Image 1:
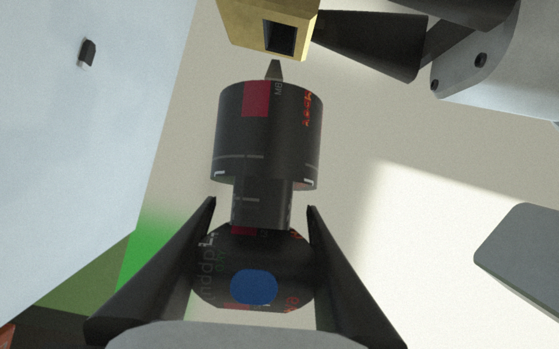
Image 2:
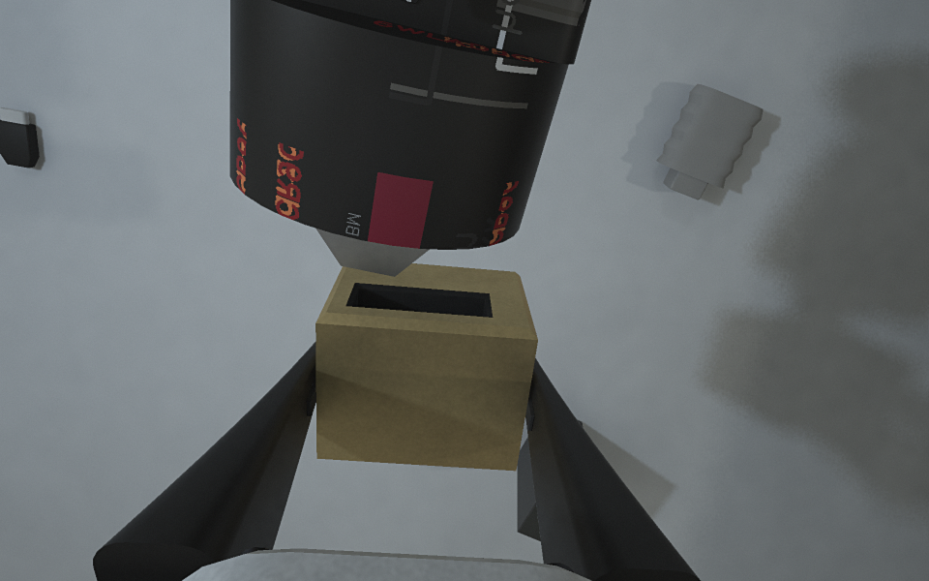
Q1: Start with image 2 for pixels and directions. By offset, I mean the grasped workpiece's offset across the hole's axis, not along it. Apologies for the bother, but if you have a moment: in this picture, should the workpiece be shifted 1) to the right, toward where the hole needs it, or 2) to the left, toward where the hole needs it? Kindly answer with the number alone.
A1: 1

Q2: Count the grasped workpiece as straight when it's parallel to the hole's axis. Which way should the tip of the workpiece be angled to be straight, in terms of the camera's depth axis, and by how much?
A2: Toward the camera, 9°

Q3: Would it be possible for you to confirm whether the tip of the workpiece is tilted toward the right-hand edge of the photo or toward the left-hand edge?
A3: It is tilted toward the left-hand edge.

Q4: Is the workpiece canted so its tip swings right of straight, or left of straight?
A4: Left

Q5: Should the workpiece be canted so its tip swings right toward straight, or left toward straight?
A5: Right
